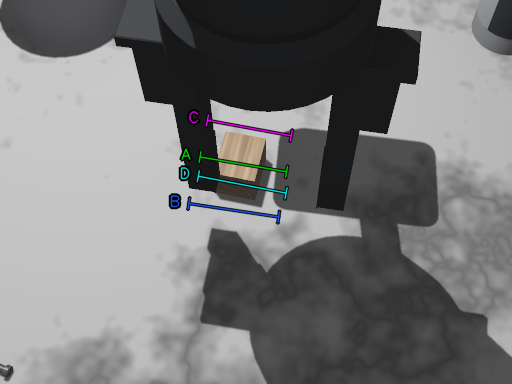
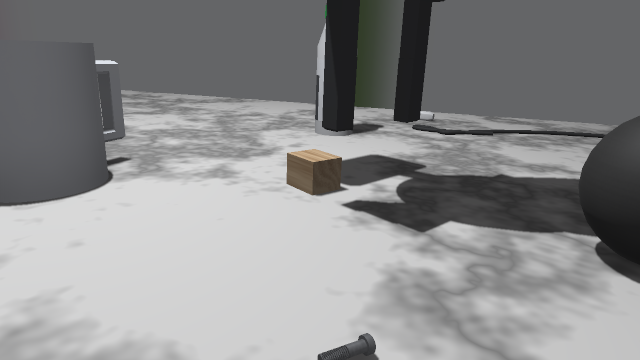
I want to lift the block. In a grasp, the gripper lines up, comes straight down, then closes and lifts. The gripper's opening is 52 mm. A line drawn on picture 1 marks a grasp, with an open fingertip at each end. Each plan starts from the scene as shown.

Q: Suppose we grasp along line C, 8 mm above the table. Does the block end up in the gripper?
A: No

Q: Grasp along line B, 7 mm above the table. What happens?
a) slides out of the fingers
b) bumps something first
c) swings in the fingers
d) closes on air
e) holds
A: d
